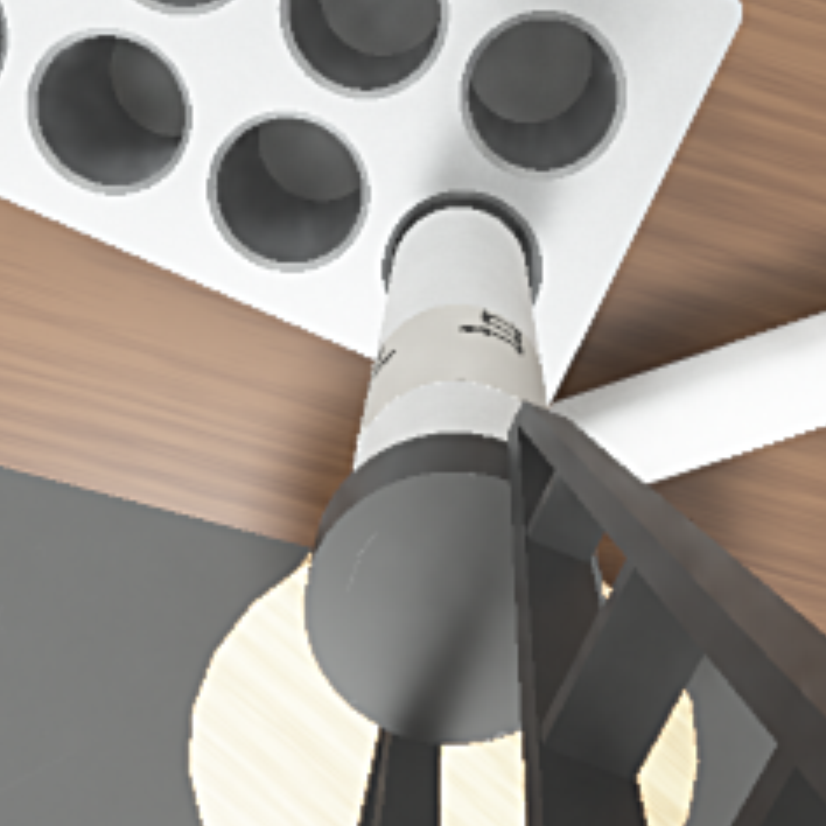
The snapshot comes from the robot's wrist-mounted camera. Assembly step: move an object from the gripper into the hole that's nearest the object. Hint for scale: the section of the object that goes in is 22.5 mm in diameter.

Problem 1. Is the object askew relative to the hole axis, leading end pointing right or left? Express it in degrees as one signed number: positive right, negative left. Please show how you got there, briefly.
Leading end at (459, 272)
50 mm back along its center line: (458, 357)
If it were straight, that would be at (458, 357)
The difference has a component of 0.2 px left
At about 7.25 px/mm, that's 0.2 / 7.25 = 0.0 mm
Its rear end leans asin(0.0 / 50) = 0° that way
Answer: 0
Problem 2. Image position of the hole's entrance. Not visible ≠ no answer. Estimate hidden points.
(462, 270)
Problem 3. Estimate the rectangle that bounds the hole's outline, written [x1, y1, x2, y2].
[389, 198, 534, 340]
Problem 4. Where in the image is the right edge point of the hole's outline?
(534, 270)
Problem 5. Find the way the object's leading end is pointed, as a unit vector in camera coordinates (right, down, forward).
[0.01, -0.33, 0.94]
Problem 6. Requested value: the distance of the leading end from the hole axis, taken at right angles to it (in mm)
0.5
